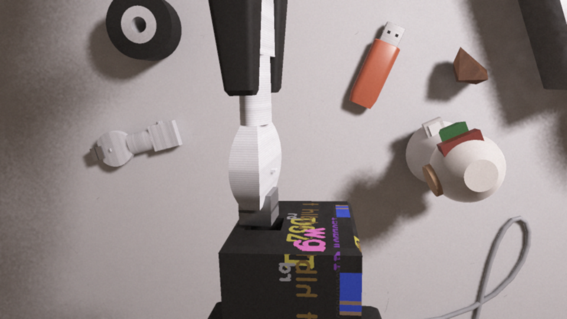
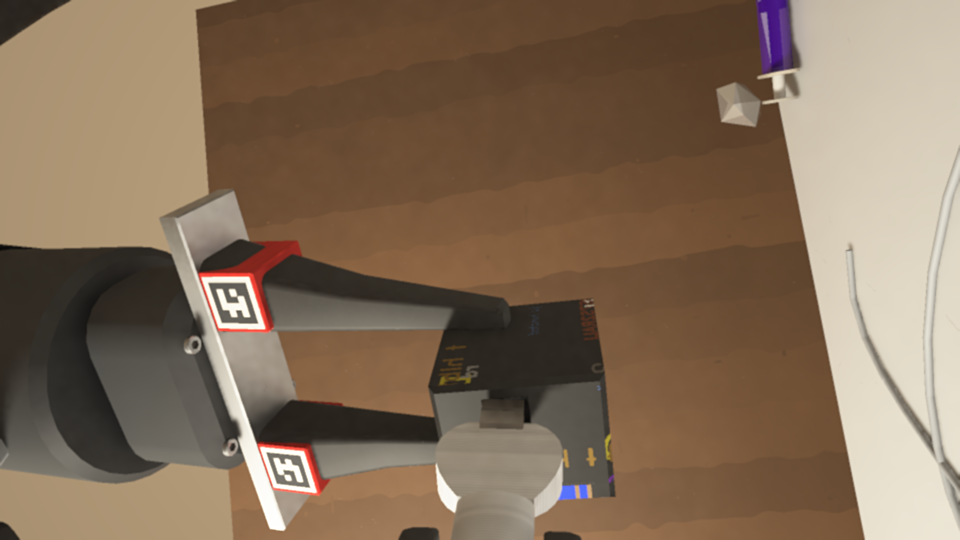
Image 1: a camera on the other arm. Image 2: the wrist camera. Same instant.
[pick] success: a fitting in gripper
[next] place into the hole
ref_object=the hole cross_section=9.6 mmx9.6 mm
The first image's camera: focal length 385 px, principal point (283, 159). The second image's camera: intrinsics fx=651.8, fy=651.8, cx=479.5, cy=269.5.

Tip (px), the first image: (259, 220)
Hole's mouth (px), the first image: (264, 223)
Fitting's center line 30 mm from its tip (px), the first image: (255, 108)
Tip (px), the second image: (504, 415)
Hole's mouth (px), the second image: (507, 417)
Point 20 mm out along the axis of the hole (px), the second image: (502, 482)
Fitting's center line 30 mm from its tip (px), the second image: (493, 523)
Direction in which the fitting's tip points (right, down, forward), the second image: [0.09, -0.41, 0.91]
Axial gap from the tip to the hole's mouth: 1.0 mm
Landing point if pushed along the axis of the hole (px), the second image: (504, 412)
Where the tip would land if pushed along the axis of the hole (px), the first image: (259, 223)
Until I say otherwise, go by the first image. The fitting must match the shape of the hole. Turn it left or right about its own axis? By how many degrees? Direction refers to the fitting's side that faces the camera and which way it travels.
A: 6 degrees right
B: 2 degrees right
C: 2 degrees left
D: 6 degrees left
A
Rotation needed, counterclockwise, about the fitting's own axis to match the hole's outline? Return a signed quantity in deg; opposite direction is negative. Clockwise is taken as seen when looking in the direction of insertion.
+6
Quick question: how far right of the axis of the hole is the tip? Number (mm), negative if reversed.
-1.4
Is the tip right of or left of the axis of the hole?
Left
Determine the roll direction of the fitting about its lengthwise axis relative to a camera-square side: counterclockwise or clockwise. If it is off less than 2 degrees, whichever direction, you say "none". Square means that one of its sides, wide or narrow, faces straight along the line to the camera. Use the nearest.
Clockwise
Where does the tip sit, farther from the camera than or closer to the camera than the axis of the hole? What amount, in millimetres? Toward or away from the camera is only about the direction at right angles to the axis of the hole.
Closer, 0.3 mm
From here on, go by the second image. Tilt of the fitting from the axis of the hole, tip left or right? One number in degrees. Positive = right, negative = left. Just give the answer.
0
